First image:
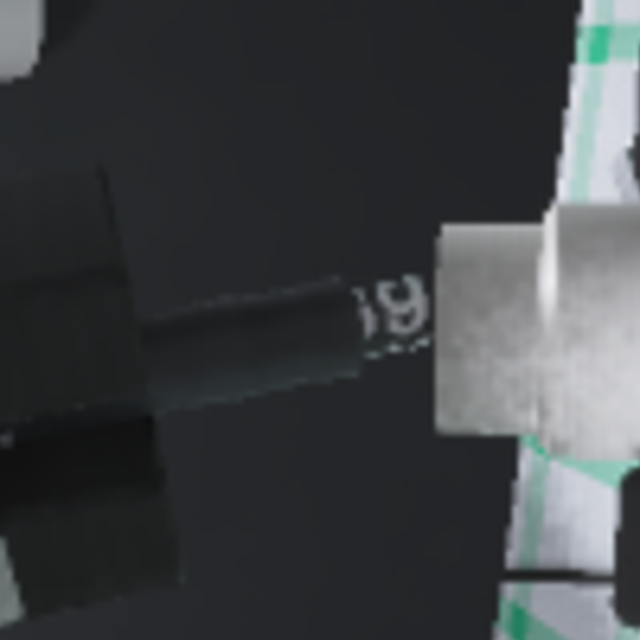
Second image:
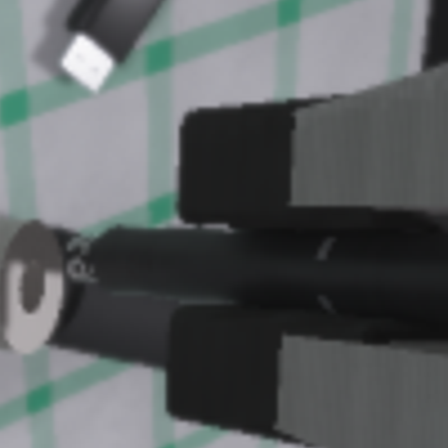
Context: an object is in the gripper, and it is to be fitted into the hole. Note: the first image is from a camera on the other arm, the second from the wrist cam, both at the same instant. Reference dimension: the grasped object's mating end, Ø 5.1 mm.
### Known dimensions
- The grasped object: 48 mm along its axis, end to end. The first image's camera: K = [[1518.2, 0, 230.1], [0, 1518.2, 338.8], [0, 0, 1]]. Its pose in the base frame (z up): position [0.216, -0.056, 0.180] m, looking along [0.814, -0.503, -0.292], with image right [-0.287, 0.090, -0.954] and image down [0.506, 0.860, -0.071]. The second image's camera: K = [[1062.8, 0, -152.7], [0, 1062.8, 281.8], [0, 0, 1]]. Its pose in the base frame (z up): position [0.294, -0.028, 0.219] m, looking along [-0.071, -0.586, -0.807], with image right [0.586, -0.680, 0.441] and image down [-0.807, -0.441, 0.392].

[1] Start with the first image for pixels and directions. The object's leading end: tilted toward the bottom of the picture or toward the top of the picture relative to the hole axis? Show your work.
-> Leading end at (423, 310)
10 mm back along its center line: (291, 336)
If it were straight, that would be at (290, 308)
The difference has a component of 28.5 px toward the bottom of the picture
At about 13.4 px/mm, that's 28.5 / 13.4 = 2.1 mm
Its rear end leans asin(2.1 / 10) = 12° that way, so its leading end points toward the top of the picture
So: Up
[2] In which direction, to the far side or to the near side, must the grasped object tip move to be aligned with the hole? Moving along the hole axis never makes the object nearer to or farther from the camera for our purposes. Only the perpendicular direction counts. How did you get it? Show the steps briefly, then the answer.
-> The first image: leading end at (423, 310), hole at (442, 327)
The second image: leading end at (80, 258), hole at (32, 287)
Let g be the gap along the axis, d the offset away from the first image's camera, and s the offset downward in the first image
s ≈ -1.2 mm
In the first image it looks 1.4 mm out along the axis: 1.0 g - 0.07 d = 1.4
In the second image it looks -3.7 mm across the axis (down is positive): -0.61 d - 0.79 s = -3.7
Solving: g = 1.9 mm, d = 7.6 mm
So: Near side
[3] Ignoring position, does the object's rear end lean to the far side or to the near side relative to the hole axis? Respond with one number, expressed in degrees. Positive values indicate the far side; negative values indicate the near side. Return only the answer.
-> -16
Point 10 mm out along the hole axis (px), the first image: (298, 324)
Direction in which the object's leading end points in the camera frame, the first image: [0.98, -0.19, 0.07]
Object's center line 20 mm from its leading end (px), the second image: (230, 266)
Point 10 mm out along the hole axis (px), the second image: (120, 295)
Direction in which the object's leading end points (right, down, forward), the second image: [-0.53, -0.06, 0.85]
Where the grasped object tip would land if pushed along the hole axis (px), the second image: (64, 256)
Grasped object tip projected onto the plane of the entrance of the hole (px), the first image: (449, 311)
